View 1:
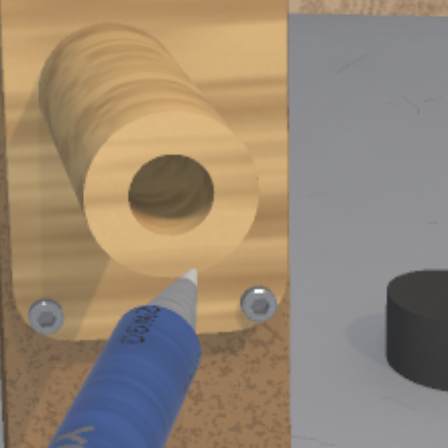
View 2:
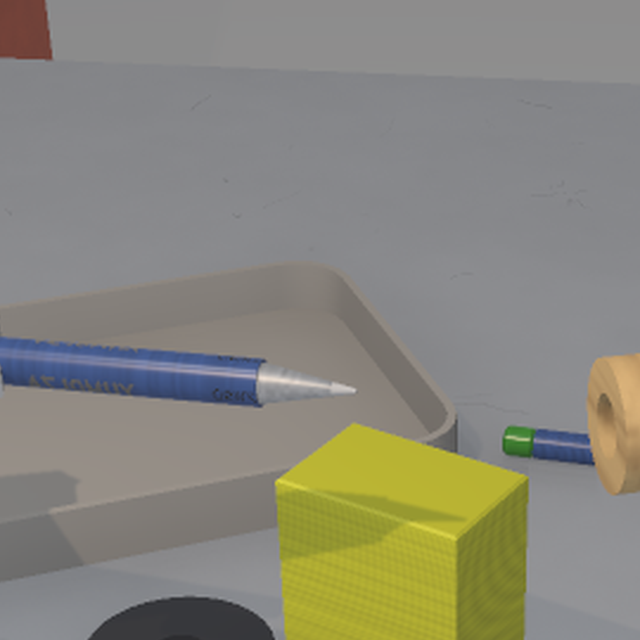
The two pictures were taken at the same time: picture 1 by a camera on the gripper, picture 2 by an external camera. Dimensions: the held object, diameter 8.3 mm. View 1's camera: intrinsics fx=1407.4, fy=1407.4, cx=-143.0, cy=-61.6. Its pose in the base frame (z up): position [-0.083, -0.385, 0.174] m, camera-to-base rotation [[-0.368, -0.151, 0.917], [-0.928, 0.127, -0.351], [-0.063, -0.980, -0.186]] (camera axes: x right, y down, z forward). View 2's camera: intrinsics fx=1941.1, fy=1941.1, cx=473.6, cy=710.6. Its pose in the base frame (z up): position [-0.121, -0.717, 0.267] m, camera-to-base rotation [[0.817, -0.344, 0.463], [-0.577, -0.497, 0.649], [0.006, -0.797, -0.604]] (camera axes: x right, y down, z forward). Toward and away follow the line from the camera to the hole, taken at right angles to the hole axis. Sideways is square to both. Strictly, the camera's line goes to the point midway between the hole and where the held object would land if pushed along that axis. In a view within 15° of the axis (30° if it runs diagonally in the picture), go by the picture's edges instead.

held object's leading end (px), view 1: (193, 272)
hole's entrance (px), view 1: (171, 195)
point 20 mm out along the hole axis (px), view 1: (207, 255)
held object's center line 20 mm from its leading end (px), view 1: (148, 363)
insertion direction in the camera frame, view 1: [0.00, -0.19, 0.98]
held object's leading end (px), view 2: (356, 391)
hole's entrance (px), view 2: (606, 426)
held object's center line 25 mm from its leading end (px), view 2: (215, 379)
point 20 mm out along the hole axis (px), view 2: (494, 439)
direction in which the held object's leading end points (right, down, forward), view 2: [0.98, 0.11, -0.16]
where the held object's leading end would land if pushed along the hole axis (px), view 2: (597, 365)
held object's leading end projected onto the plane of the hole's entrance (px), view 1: (119, 139)

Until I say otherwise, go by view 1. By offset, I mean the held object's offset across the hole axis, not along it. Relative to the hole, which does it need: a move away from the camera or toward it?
away

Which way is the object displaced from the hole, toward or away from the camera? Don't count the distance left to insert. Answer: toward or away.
toward

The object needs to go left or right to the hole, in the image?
Right

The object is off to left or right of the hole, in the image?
Left

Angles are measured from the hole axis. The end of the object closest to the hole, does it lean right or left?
It leans right.

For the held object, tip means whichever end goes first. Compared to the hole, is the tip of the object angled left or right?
Right.

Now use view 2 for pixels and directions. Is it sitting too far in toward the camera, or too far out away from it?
Too far out away from it

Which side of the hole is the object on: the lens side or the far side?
the far side
